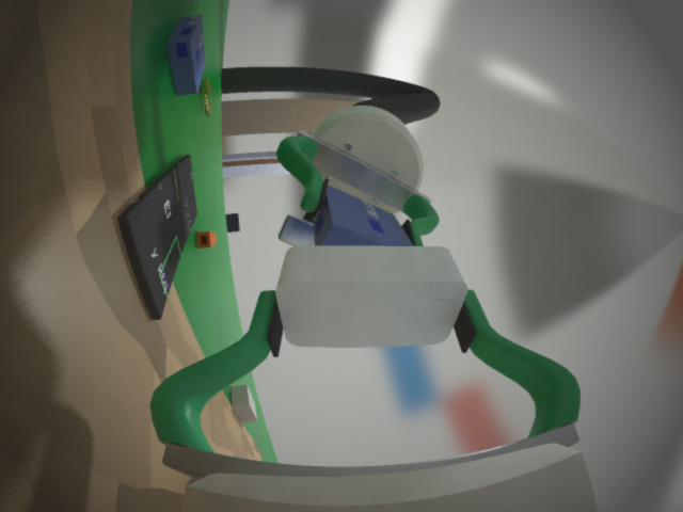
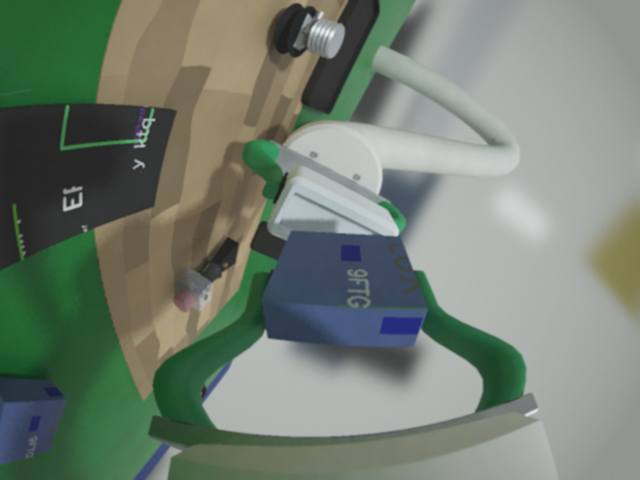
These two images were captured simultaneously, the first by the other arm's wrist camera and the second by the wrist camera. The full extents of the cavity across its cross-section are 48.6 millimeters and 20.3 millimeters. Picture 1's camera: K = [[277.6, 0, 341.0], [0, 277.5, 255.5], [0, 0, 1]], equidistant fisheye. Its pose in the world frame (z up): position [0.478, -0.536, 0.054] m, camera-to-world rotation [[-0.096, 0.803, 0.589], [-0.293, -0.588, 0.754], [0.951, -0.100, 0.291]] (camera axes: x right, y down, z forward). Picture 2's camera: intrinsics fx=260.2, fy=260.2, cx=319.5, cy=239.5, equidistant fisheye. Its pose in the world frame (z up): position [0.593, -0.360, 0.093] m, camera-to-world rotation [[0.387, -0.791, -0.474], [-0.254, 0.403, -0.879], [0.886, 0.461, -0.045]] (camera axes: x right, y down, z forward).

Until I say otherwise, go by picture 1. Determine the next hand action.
Swing the grasped workpiece's tail end 7.7° right, pivoting on its leading end. Turn it 27.8° clockwise, as seen from its tail end. Shift the grasped workpiece 2.3 mm left and 2.8 mm to the near side. Then slide it straight in.
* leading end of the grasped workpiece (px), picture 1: [371, 257]
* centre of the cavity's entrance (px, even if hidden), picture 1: [368, 275]
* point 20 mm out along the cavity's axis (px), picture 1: [364, 244]
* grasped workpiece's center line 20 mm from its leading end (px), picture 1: [362, 232]
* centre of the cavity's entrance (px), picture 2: [333, 233]
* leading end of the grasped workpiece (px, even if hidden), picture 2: [344, 249]
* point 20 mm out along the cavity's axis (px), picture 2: [337, 259]
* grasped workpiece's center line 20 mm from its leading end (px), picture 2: [344, 278]
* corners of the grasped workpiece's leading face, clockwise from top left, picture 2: [292, 231], [398, 236], [393, 266], [293, 261]
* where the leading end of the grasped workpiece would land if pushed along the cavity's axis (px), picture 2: [341, 232]
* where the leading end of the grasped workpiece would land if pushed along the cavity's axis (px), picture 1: [375, 280]

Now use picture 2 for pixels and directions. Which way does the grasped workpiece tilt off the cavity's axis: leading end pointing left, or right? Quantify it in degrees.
right, 5.6°

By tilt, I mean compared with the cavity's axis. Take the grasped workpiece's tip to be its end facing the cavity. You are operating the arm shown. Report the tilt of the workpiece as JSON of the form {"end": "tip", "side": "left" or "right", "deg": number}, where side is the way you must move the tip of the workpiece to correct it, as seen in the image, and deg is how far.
{"end": "tip", "side": "left", "deg": 5.6}
